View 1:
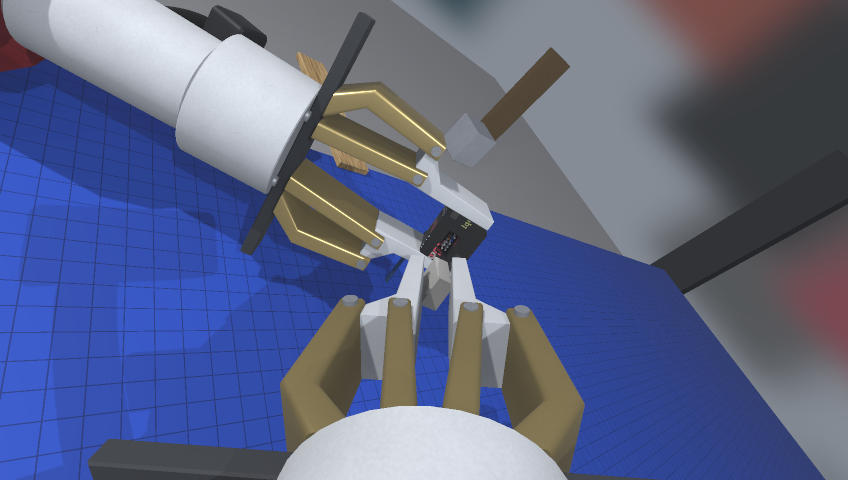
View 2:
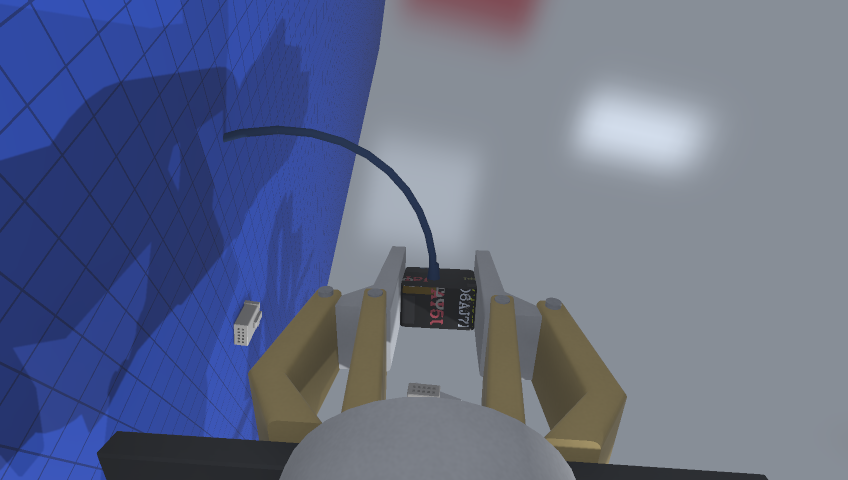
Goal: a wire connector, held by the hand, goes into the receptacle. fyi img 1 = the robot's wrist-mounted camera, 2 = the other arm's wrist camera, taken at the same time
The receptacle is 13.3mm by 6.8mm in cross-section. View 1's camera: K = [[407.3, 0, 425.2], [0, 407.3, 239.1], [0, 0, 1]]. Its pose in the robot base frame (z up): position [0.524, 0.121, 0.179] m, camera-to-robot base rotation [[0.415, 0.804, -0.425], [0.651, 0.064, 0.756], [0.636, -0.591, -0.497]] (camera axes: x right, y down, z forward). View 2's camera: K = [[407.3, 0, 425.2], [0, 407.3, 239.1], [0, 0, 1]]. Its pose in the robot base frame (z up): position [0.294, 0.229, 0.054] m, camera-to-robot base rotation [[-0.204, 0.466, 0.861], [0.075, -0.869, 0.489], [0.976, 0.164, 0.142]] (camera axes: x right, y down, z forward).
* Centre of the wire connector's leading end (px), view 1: [433, 270]
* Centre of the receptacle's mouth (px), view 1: [448, 244]
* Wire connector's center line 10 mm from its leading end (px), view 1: [435, 284]
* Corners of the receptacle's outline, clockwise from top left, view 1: [449, 230], [461, 238], [446, 257], [434, 250]
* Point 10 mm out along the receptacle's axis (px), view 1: [446, 253]
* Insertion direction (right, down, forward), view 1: [0.10, -0.40, 0.91]
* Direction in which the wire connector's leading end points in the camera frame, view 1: [-0.07, -0.50, 0.86]
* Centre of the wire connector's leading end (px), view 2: [423, 389]
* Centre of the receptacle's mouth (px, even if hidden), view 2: [431, 316]
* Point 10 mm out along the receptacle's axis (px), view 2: [430, 339]
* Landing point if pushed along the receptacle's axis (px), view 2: [426, 321]
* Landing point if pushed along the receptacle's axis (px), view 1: [438, 242]
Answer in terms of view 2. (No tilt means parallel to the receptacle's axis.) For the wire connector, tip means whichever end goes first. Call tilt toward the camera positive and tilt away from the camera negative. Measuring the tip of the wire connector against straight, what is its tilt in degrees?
+12°
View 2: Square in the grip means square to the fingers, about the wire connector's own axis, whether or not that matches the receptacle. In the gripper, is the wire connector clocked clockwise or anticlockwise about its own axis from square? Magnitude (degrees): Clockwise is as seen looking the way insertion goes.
29° clockwise
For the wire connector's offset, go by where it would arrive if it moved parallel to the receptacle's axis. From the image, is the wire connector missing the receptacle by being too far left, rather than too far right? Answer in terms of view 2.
Yes
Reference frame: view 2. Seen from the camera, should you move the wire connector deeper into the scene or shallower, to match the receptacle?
Deeper
